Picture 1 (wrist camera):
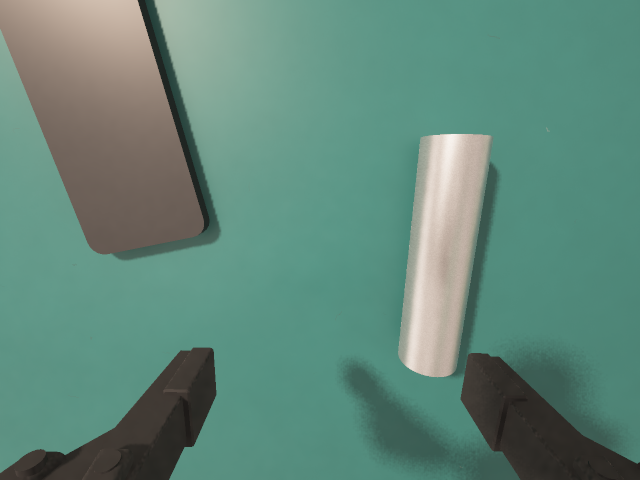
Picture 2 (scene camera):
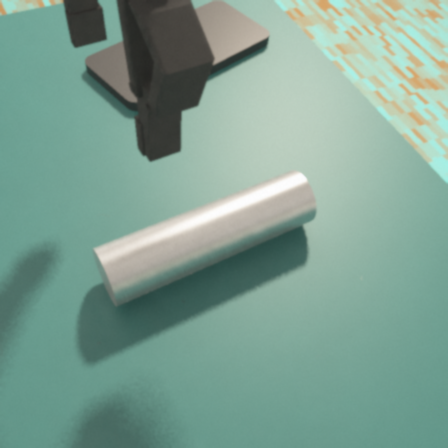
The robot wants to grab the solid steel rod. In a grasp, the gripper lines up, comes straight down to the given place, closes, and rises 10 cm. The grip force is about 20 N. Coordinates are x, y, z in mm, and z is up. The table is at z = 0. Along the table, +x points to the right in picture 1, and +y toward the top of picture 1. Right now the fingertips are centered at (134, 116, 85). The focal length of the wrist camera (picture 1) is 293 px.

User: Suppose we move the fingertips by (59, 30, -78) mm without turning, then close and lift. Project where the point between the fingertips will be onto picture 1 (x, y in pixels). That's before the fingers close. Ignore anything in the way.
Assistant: (431, 237)

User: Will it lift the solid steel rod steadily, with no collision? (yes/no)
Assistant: yes
